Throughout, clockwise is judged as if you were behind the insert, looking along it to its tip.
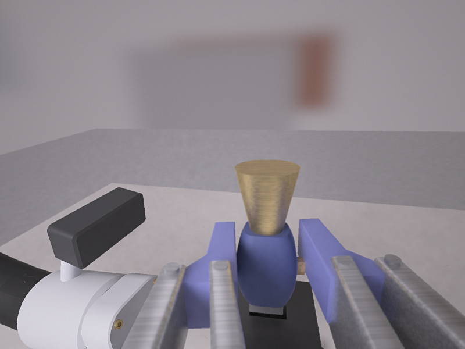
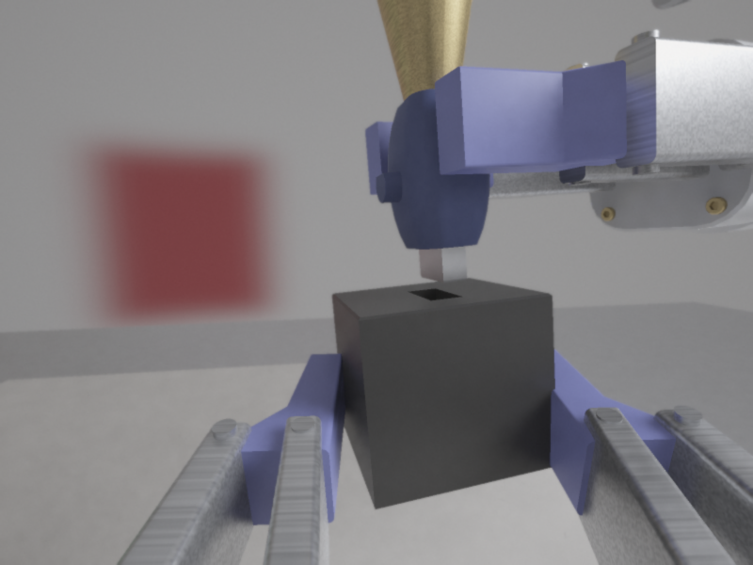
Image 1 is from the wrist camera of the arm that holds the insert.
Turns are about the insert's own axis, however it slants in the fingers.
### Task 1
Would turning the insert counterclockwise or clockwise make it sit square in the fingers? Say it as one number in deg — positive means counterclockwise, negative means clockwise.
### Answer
10
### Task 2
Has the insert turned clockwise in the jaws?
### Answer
Yes
